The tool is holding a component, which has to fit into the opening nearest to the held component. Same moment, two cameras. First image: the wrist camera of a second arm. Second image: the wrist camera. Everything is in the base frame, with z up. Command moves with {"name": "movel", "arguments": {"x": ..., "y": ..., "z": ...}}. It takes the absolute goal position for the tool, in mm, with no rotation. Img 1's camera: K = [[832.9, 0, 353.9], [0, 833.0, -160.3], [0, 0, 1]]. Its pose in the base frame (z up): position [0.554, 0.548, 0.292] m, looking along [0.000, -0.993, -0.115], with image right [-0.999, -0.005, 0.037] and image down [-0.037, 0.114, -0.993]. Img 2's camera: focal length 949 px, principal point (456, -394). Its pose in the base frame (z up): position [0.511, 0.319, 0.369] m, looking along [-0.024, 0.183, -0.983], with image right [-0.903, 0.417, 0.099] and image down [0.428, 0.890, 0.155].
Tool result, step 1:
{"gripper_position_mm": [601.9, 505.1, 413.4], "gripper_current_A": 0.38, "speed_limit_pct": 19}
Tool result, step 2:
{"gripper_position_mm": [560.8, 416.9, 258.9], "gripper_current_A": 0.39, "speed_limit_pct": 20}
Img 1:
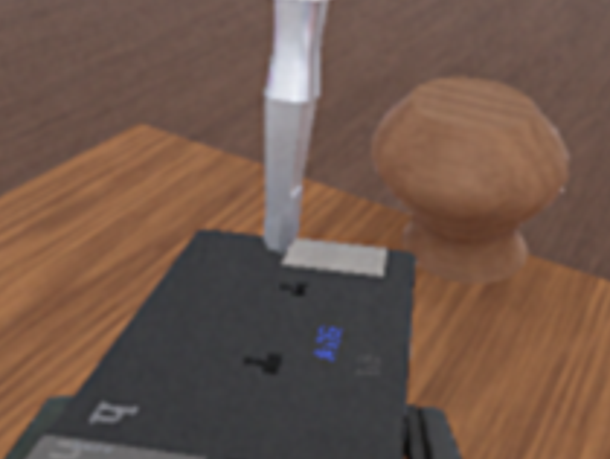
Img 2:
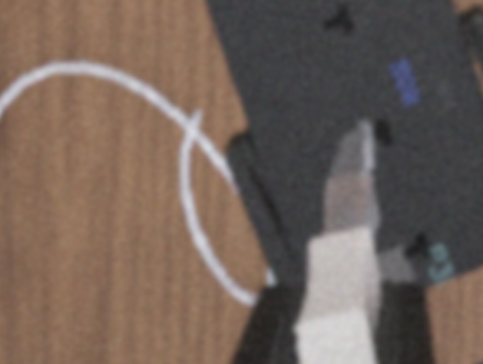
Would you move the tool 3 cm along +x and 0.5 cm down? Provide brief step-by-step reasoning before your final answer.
Now at [560.8, 416.9, 258.9]
Move by [30.0, 0.0, -5.0]
x: 560.8 + 30.0 = 590.8
y: 416.9 + 0.0 = 416.9
z: 258.9 - 5.0 = 253.9
=> {"name": "movel", "arguments": {"x": 590.8, "y": 416.9, "z": 253.9}}
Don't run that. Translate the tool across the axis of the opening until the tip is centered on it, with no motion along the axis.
{"name": "movel", "arguments": {"x": 561.5, "y": 424.7, "z": 260.4}}
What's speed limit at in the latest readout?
20%
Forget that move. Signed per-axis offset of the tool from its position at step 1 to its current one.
[-41.1, -88.2, -154.5]
